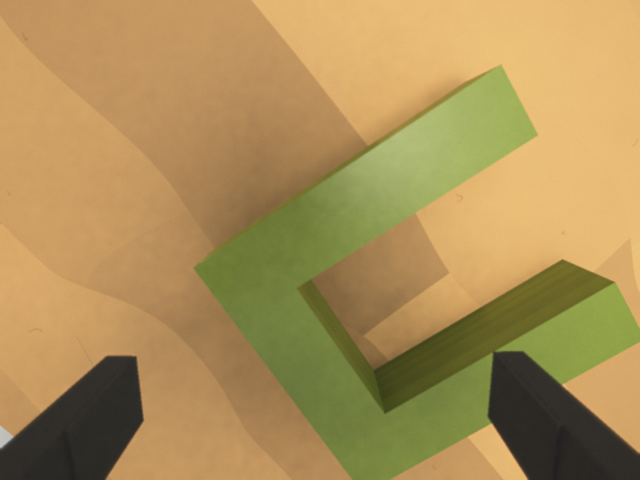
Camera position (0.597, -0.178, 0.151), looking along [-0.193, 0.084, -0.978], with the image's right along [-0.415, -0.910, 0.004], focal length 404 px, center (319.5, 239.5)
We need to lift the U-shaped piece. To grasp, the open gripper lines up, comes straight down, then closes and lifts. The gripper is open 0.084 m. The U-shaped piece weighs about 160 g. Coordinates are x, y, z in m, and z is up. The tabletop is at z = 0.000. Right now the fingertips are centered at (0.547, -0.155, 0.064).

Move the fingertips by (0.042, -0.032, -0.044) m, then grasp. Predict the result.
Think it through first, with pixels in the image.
Open fingertips: (222, 166) and (483, 163)
Their height above the table: 0.019 m
Way in: a finger hits the U-shaped piece at (496, 161).
Answer: A finger hits the U-shaped piece on the way in.

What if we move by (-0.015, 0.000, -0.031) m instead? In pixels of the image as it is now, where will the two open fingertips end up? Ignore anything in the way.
(204, 370) and (465, 367)

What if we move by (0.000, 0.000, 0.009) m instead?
(122, 413) and (507, 408)

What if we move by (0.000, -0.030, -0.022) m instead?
(264, 305) and (555, 302)

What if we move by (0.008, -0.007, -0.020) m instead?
(179, 317) and (475, 313)

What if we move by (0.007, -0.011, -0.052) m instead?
(219, 280) and (452, 277)

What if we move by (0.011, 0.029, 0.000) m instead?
(12, 398) and (360, 394)
